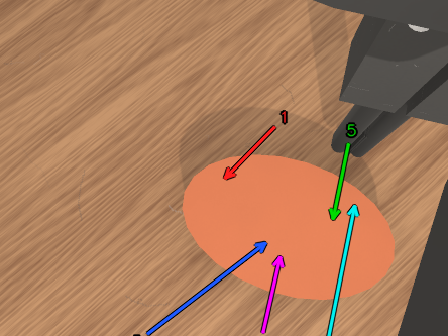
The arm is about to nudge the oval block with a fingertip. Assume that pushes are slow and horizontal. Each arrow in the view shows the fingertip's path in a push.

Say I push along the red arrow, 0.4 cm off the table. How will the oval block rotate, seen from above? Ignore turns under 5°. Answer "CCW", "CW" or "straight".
CCW
